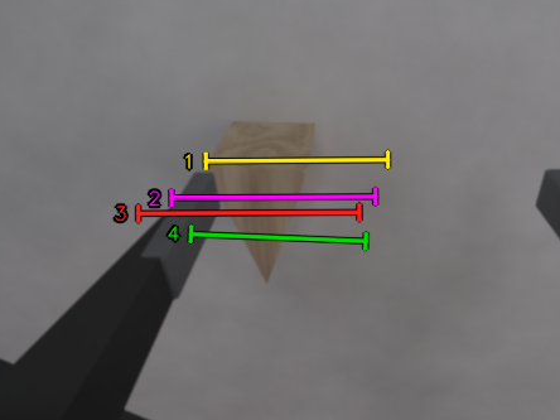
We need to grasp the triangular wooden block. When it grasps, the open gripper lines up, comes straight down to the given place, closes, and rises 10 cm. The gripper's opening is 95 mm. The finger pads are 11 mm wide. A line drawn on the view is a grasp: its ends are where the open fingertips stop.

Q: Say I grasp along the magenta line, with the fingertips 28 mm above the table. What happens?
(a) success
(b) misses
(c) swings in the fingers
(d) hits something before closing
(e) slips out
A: a
